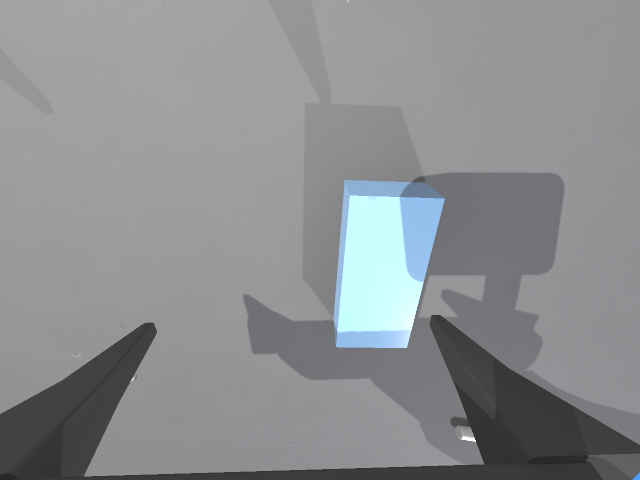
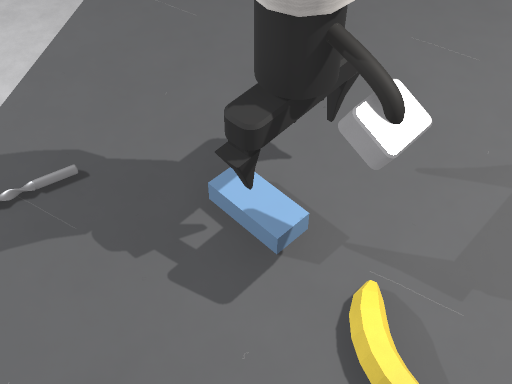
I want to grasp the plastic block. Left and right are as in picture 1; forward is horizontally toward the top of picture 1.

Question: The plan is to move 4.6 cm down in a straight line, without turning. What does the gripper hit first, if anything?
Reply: The plastic block
